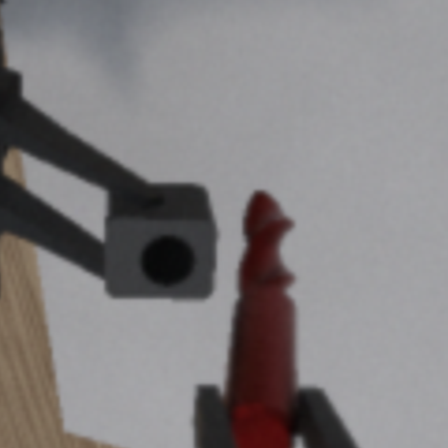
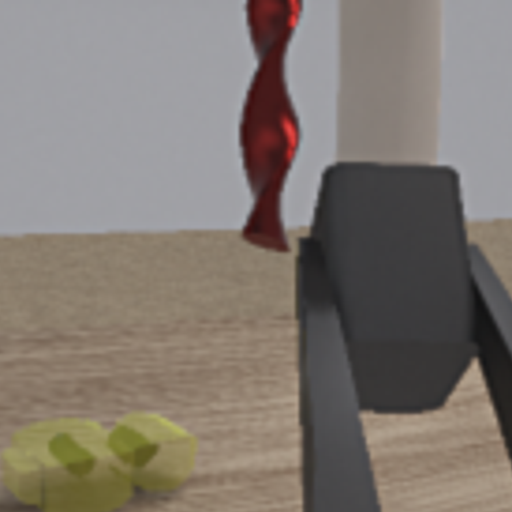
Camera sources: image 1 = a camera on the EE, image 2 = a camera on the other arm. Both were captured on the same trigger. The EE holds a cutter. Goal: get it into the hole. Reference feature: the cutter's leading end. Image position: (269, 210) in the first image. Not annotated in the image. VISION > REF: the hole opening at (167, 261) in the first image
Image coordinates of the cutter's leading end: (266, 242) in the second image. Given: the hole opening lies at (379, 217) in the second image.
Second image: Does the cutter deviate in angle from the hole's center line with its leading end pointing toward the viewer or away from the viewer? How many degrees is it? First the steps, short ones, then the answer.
Leading end at (266, 242)
50 mm back along its center line: (273, 25)
If it were straight, that would be at (263, 46)
The difference has a component of 21.6 px toward the viewer
At about 3.03 px/mm, that's 21.6 / 3.03 = 7.1 mm
Its back end leans asin(7.1 / 50) = 8° that way, so its leading end points away from the viewer
Answer: 8° away

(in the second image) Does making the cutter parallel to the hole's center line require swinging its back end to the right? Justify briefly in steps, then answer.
Leading end at (266, 242)
50 mm back along its center line: (273, 25)
If it were straight, that would be at (263, 46)
The difference has a component of 11.9 px to the right
At about 4.54 px/mm, that's 11.9 / 4.54 = 2.6 mm
Its back end leans asin(2.6 / 50) = 3° that way, so its leading end points to the left
Answer: No

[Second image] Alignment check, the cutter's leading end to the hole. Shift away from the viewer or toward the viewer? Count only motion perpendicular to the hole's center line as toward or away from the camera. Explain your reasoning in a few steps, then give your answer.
The second image: leading end at (266, 242), hole at (379, 217)
The first image: leading end at (269, 210), hole at (167, 261)
Let g be the gap along the axis, d the offset away from the second image's camera, and s the offset to the right in the second image
s ≈ -20.9 mm
In the second image it looks -3.2 mm out along the axis: 0.86 g - 0.52 d - 0.04 s = -3.2
In the first image it looks 26.6 mm across the axis (right is positive): 0.96 d - 0.29 s = 26.6
Solving: g = 8.2 mm, d = 21.4 mm
Answer: Toward

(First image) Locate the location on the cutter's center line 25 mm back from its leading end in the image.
(268, 248)

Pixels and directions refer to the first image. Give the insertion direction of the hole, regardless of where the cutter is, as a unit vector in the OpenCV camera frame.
[0.03, -0.43, 0.90]

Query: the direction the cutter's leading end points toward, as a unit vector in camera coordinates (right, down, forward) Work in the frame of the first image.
[0.17, -0.45, 0.88]

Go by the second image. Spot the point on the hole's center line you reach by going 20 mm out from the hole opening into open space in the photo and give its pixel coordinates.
(371, 122)

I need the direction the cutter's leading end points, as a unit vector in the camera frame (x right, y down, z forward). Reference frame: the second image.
[-0.06, 0.89, -0.44]

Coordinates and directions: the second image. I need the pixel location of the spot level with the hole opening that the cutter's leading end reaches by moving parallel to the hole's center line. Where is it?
(266, 280)

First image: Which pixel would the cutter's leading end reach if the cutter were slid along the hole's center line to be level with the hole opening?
(265, 199)

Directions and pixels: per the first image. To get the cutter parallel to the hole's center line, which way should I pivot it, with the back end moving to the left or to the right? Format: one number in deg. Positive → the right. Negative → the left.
+9
